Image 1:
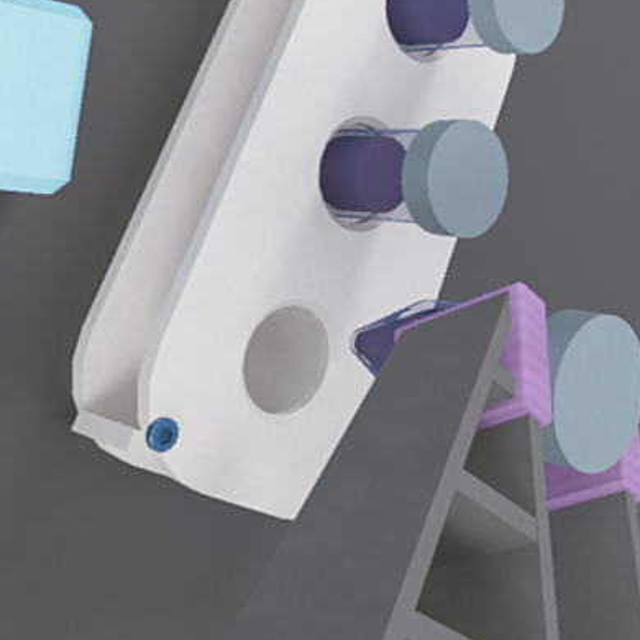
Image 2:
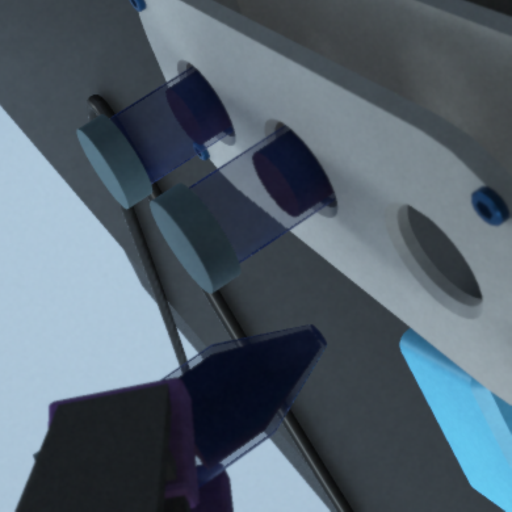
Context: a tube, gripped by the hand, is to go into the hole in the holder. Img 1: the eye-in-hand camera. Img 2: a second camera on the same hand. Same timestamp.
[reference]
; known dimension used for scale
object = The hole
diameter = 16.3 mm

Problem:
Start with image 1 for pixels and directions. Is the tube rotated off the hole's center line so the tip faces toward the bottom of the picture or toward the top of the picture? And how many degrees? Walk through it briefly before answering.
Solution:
Tip at [358, 341]
30 mm back along its center line: [524, 376]
If it were straight, that would be at [526, 375]
The difference has a component of 1.3 px toward the bottom of the picture
At about 8.64 px/mm, that's 1.3 / 8.64 = 0.2 mm
Its tail end leans asin(0.2 / 30) = 0° that way
So: 0°

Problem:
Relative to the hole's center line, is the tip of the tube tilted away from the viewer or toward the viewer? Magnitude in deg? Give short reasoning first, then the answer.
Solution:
If it were straight, the tube would be seen about 43° from end-on
It's seen about 42° from end-on
Its tail end leans 43 - 42 = 1° toward the viewer, so its tip points away from the viewer
So: away, 1°
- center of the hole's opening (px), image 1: [292, 361]
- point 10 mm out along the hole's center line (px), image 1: [336, 371]
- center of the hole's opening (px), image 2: [431, 260]
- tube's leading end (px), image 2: [318, 335]
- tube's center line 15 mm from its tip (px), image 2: [230, 397]
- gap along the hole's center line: 17.1 mm
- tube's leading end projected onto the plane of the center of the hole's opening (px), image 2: [417, 267]
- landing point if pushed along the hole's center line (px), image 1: [282, 325]
